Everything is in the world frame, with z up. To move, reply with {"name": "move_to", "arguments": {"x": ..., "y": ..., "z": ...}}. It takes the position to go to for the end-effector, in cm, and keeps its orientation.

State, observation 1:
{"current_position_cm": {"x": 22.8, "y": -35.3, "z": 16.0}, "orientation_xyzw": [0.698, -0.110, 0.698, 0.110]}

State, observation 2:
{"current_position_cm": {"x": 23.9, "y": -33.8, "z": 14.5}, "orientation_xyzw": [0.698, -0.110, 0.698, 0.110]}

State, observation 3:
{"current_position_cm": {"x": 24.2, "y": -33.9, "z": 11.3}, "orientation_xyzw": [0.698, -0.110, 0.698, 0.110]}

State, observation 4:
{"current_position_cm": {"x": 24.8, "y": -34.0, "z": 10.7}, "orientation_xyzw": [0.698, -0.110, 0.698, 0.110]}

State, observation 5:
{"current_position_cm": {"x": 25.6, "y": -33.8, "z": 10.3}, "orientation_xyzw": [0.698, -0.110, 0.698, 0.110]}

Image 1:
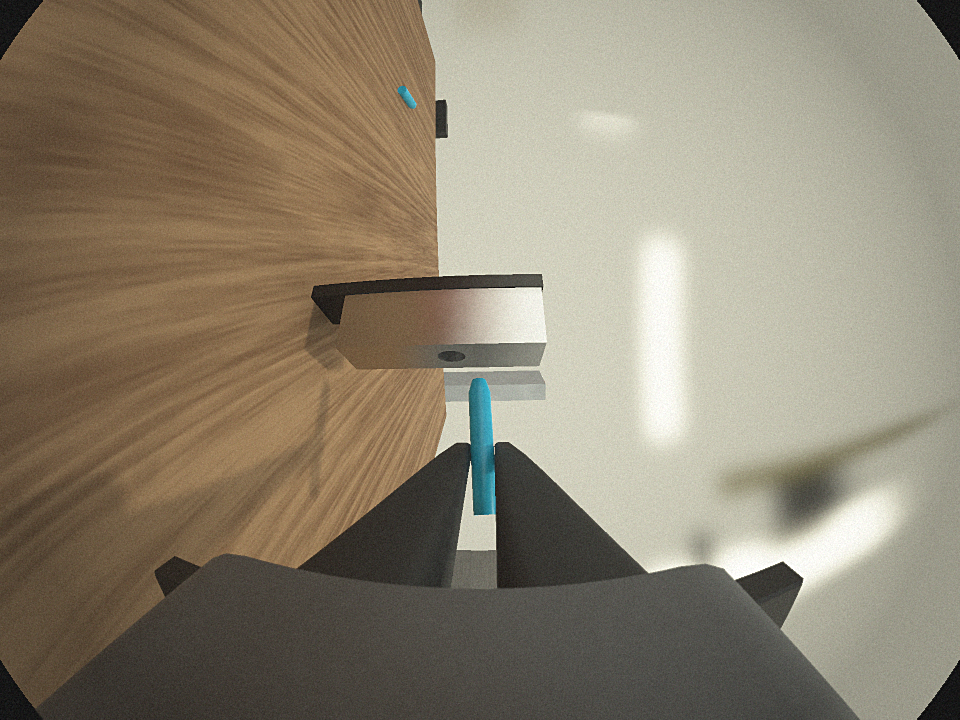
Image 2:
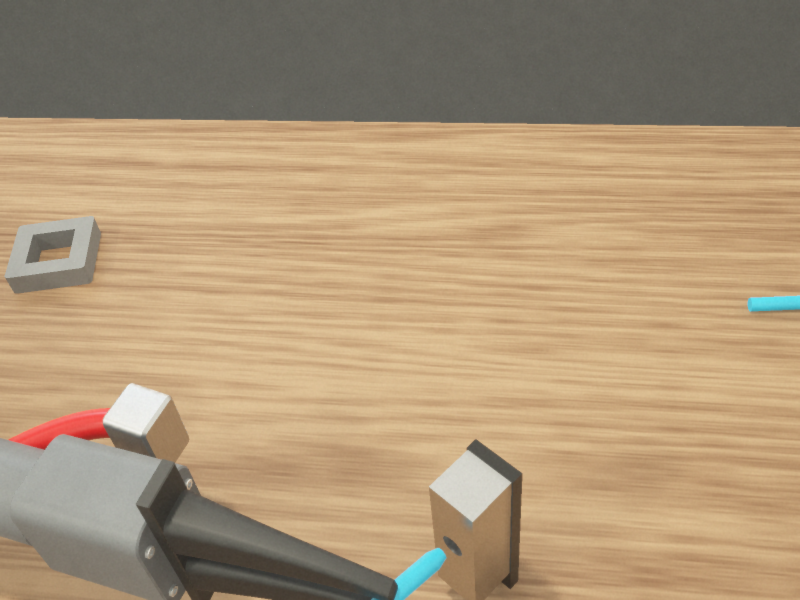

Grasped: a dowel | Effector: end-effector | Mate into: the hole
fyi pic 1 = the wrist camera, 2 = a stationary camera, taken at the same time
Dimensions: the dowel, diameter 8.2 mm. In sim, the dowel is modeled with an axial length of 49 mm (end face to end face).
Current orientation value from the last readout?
[0.698, -0.110, 0.698, 0.110]

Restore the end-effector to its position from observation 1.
{"name": "move_to", "arguments": {"x": 22.8, "y": -35.3, "z": 16.0}}
